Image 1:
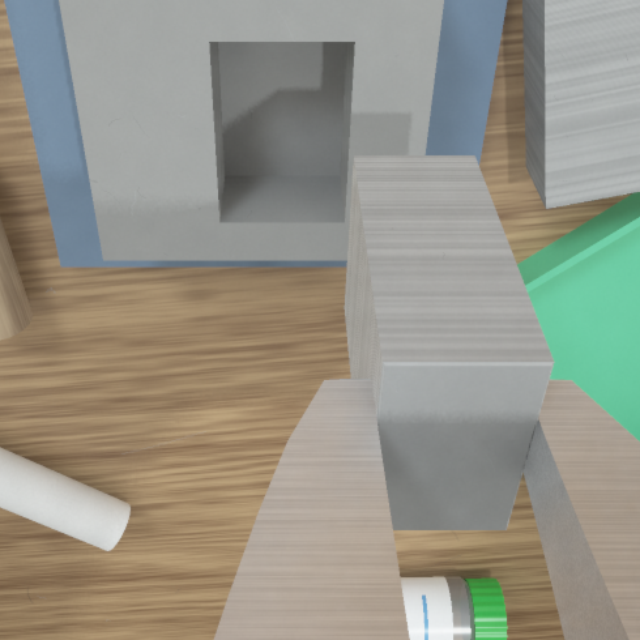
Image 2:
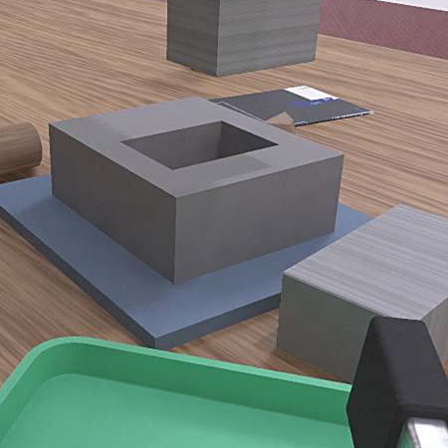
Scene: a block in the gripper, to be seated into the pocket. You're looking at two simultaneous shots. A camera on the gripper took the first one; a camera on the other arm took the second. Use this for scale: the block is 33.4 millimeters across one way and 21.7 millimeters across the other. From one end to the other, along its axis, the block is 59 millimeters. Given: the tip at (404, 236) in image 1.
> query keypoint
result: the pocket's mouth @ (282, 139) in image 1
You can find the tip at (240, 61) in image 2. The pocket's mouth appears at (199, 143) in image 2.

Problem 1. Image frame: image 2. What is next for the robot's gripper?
Shift the block 10.7 mm to the left and 21.8 mm further from the camera. Then slide it straight in.
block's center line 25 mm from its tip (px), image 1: (421, 313)
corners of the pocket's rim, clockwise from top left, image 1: (209, 41), (355, 41), (344, 222), (219, 222)
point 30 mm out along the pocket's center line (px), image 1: (282, 208)
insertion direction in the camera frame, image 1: [0.00, -0.67, 0.75]
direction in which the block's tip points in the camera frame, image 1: [0.00, -0.67, 0.75]
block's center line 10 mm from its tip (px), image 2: (243, 22)
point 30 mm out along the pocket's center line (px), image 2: (203, 46)
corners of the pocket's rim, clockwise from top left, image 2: (119, 141), (221, 120), (279, 144), (172, 170)
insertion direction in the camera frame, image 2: [-0.01, 0.90, 0.44]
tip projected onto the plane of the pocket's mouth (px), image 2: (233, 169)
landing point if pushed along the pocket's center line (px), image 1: (389, 162)
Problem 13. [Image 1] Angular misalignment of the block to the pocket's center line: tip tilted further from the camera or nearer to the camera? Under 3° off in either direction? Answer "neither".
neither
